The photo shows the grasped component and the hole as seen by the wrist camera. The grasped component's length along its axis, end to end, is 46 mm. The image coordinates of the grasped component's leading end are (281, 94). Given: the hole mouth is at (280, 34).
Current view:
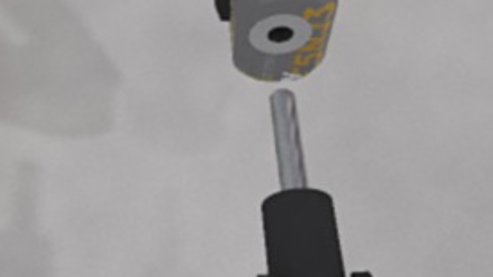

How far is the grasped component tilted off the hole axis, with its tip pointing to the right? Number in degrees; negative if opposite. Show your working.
Tip at (281, 94)
20 mm back along its center line: (298, 218)
If it were straight, that would be at (299, 218)
The difference has a component of 0.8 px to the left
At about 7.54 px/mm, that's 0.8 / 7.54 = 0.1 mm
Its rear end leans asin(0.1 / 20) = 0° that way
Answer: 0
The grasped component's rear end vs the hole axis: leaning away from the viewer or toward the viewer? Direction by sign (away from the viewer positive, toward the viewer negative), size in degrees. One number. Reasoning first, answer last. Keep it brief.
If it were straight, the grasped component would be seen about 57° from end-on
It's seen about 56° from end-on
Its rear end leans 57 - 56 = 1° toward the viewer, so its tip points away from the viewer
Answer: -1
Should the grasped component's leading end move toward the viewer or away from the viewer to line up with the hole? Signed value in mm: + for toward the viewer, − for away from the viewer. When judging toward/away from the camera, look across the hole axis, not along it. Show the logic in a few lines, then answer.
Tip at (281, 94), hole at (280, 34)
Gap along the axis ≈ 10.2 mm
Pushed straight in, it lands at (274, 40)
Its miss has a component of 5.6 px away from the viewer
Scale that way ≈ 3.84 px/mm
Offset = 5.6 / 3.84 = 1.5 mm
Answer: 1.5
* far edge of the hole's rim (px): (281, 42)
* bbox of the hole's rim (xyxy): [266, 25, 293, 42]
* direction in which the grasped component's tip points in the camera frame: [-0.02, -0.78, 0.63]
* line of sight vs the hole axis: 52°
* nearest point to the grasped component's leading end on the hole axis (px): (288, 87)
